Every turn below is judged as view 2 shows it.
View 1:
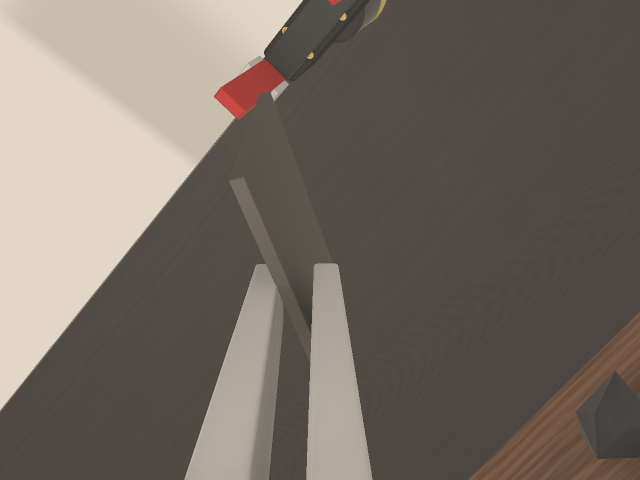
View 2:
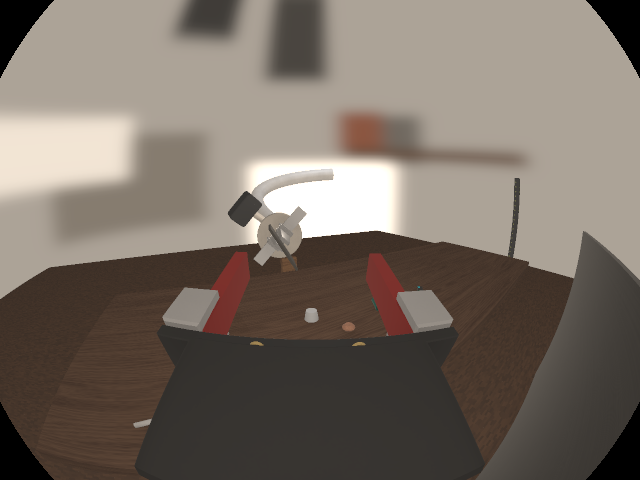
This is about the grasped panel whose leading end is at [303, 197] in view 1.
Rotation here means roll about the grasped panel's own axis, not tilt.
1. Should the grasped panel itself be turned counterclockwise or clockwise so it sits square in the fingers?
Counterclockwise
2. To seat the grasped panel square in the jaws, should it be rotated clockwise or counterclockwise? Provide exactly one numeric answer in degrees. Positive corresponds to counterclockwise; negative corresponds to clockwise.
16.5
